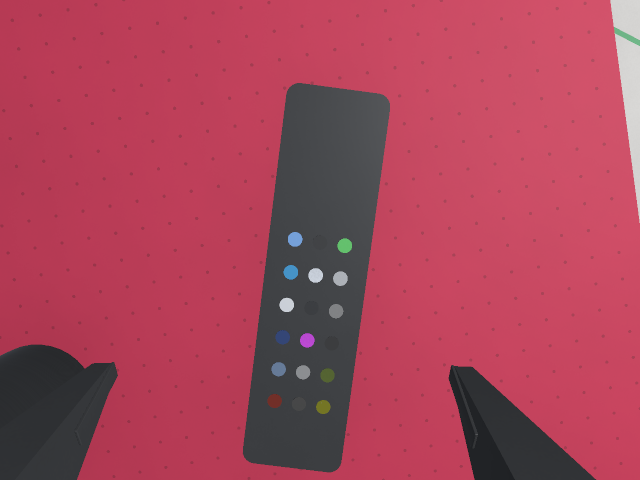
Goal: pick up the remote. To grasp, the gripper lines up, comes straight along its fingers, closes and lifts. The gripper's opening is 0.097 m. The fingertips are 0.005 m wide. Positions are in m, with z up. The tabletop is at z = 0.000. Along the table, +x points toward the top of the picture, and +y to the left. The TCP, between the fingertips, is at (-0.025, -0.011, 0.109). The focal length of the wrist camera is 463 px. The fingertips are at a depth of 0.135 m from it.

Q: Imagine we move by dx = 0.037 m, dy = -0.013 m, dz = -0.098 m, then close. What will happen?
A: It's held firmly, and lifts cleanly.
